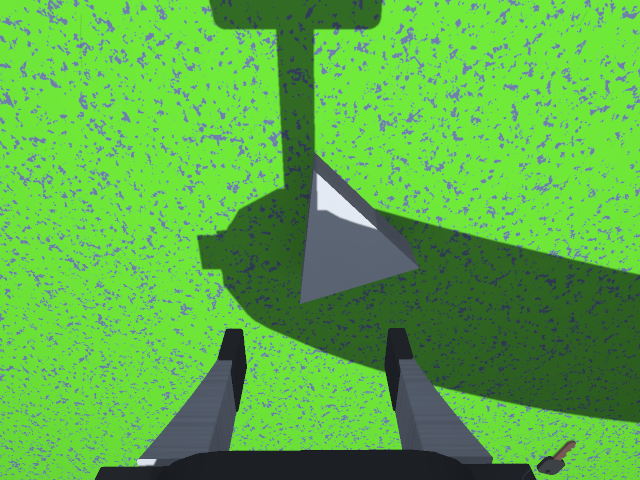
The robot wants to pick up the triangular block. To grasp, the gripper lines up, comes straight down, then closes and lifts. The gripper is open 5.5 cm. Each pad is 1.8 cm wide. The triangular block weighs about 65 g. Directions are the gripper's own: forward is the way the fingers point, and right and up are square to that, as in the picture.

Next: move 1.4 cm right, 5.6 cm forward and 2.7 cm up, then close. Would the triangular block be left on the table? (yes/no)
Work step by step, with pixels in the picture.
Open fingertips: (286, 224) and (400, 223)
Their height above the table: 3.7 cm
Way in: clear.
Between the pads: nothing. They close 0.6 cm short of it.
Answer: yes

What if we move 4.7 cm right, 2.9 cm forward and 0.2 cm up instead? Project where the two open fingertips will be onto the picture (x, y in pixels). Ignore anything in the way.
(358, 299) and (479, 299)

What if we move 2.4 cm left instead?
(183, 348) and (324, 348)

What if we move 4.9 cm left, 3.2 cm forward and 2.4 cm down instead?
(157, 339) and (271, 339)

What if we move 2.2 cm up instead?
(240, 302) and (390, 302)
